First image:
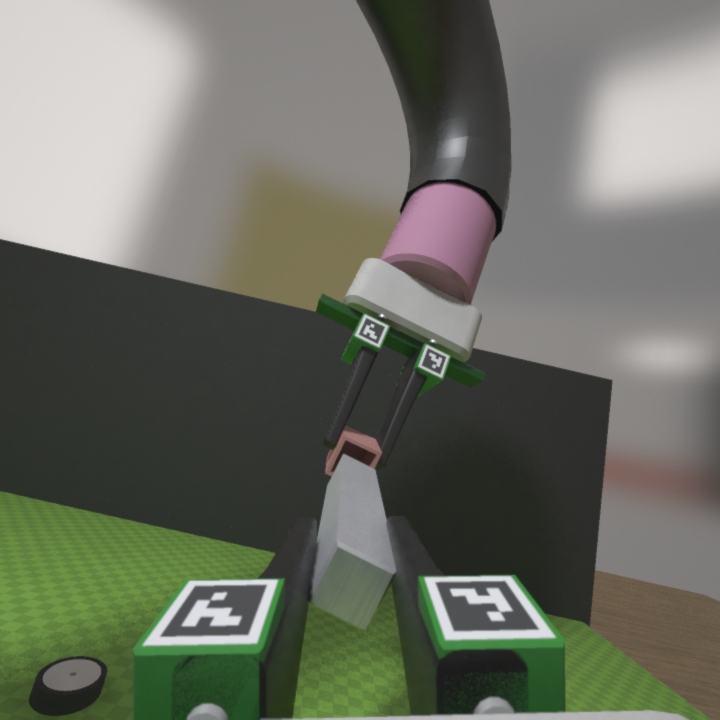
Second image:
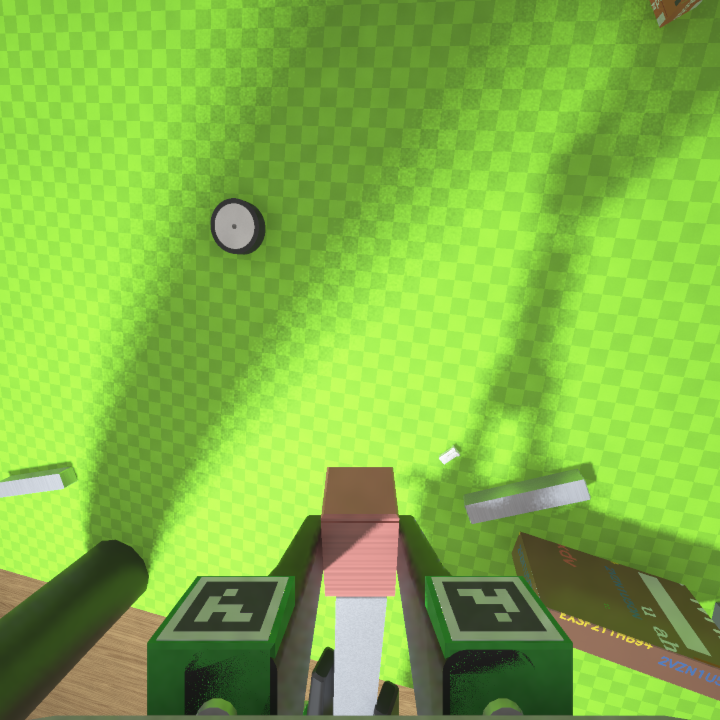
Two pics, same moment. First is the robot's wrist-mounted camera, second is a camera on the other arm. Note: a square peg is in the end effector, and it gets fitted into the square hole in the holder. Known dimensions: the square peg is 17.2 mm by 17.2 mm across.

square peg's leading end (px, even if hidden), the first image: [351, 476]
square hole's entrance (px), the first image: [353, 463]
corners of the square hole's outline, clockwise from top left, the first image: [345, 439], [376, 454], [361, 486], [330, 471]
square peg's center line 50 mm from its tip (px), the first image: [351, 518]
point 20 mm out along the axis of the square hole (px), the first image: [355, 475]
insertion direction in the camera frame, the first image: [-0.06, -0.01, 1.00]
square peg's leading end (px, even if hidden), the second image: [361, 573]
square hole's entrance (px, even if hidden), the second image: [359, 565]
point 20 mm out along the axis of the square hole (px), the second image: [359, 605]
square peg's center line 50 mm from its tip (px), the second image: [356, 659]
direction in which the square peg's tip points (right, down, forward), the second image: [0.04, -0.91, -0.40]
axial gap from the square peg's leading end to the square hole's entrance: 9.5 mm
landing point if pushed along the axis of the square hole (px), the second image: [361, 554]
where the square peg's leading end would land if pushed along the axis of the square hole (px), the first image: [350, 471]
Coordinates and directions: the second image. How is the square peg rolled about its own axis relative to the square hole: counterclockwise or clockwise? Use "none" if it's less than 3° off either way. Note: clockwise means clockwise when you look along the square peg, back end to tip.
none
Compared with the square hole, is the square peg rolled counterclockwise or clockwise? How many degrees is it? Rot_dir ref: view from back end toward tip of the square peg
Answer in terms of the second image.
clockwise, 1.2°
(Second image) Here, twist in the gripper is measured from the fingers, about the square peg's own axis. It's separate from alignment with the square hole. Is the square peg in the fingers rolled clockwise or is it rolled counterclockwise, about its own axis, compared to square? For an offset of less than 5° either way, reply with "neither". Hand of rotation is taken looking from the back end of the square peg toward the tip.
clockwise
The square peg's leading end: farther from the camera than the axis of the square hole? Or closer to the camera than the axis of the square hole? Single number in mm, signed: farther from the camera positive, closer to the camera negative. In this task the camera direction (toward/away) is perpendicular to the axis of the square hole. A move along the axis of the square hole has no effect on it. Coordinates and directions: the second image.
+4.3
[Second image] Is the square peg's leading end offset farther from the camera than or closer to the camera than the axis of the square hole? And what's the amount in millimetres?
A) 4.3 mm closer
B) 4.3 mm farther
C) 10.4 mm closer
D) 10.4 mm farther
B
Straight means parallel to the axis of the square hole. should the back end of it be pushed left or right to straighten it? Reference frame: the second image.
right
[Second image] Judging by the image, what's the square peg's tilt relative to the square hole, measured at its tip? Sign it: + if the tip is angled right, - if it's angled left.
2.2°
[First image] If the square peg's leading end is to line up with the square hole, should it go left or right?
right
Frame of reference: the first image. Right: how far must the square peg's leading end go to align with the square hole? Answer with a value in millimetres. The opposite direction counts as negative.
+2.1
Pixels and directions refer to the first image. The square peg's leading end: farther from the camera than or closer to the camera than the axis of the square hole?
farther
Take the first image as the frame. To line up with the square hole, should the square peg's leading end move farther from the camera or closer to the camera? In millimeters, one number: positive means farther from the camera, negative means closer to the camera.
-3.8
